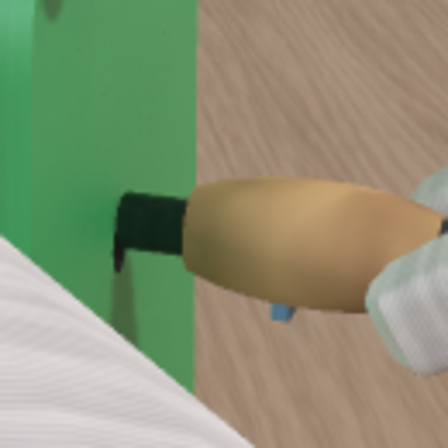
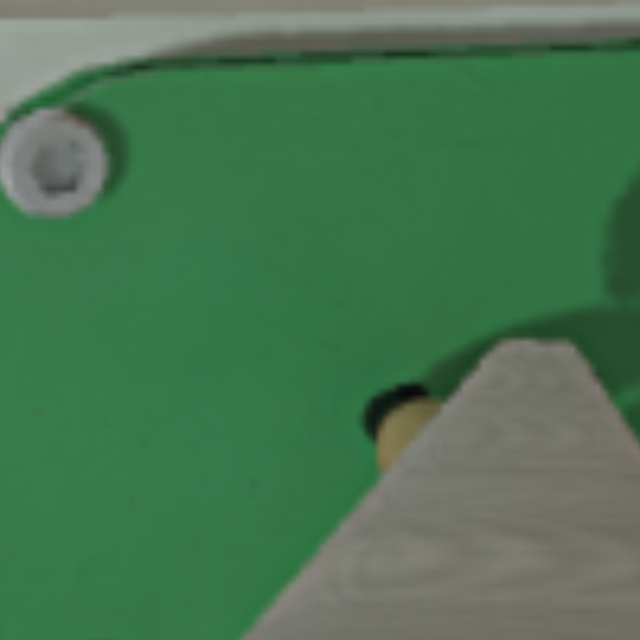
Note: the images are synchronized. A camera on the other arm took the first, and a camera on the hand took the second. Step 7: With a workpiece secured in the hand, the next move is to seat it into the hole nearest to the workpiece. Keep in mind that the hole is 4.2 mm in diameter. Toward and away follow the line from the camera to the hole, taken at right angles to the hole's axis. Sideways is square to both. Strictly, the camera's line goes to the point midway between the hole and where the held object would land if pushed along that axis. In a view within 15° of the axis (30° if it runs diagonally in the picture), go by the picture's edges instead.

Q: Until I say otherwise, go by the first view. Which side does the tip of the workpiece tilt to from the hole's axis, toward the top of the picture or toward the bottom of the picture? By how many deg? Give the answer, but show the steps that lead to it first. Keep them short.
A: Tip at (123, 219)
10 mm back along its center line: (268, 238)
If it were straight, that would be at (270, 233)
The difference has a component of 4.7 px toward the bottom of the picture
At about 15.01 px/mm, that's 4.7 / 15.01 = 0.3 mm
Its tail end leans asin(0.3 / 10) = 2° that way, so its tip points toward the top of the picture
Answer: 2° up
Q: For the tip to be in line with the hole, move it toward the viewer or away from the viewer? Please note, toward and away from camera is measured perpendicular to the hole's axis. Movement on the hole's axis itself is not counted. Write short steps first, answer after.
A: The first view: tip at (123, 219), hole at (119, 243)
The second view: tip at (385, 415), hole at (406, 409)
Let g be the gap along the axis, d the offset away from the first view's camera, and s the offset downward in the first view
s ≈ -1.7 mm
In the first view it looks 0.1 mm out along the axis: 0.98 g + 0.21 d = 0.1
In the second view it looks 1.2 mm across the axis (down is positive): -0.94 d - 0.34 s = 1.2
Solving: g = 0.2 mm, d = -0.7 mm
Answer: away
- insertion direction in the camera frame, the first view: [-0.93, -0.05, 0.37]
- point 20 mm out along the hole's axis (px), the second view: (536, 505)
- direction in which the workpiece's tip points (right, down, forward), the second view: [-0.51, -0.24, 0.82]
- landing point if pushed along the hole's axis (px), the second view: (384, 414)
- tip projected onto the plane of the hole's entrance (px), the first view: (119, 219)
